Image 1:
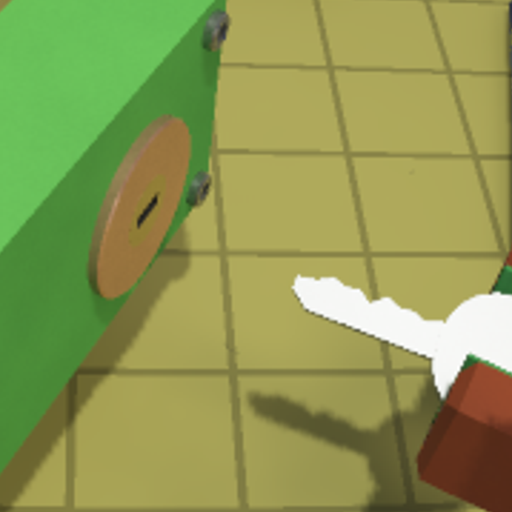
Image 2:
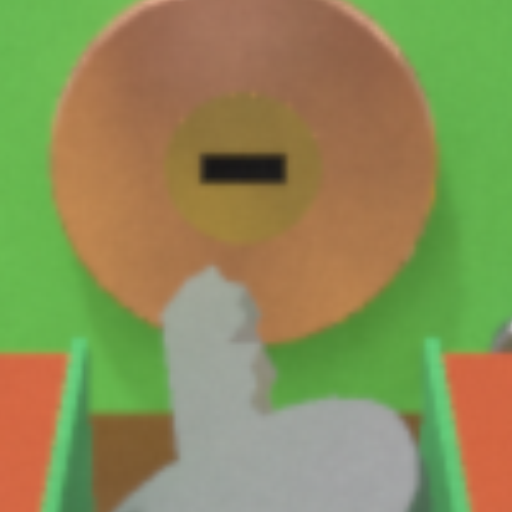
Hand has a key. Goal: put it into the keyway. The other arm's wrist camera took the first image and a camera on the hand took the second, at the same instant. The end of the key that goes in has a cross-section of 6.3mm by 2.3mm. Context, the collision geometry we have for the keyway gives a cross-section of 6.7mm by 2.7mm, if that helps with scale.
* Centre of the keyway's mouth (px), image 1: [147, 210]
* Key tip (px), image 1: [295, 283]
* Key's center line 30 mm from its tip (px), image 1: [480, 356]
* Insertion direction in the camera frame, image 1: [-0.88, -0.36, 0.31]
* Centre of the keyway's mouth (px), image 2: [243, 168]
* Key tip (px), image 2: [209, 286]
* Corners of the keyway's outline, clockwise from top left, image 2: [199, 152], [286, 152], [286, 185], [200, 185]
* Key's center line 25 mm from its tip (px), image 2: [241, 473]
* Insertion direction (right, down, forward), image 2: [0.00, -0.34, 0.94]
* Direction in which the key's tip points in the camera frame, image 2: [-0.09, -0.40, 0.91]
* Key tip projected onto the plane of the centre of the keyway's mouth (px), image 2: [216, 169]
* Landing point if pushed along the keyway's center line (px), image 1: [141, 219]
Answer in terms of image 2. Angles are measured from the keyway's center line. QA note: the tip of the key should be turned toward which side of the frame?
Right
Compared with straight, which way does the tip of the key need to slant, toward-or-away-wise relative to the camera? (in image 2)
Away from the camera
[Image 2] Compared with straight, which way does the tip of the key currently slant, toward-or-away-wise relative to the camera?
Toward the camera
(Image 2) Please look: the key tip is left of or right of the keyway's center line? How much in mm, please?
Left, 2 mm
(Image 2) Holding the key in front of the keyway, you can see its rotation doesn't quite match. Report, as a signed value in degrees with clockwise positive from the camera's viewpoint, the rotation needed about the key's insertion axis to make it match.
+27 degrees
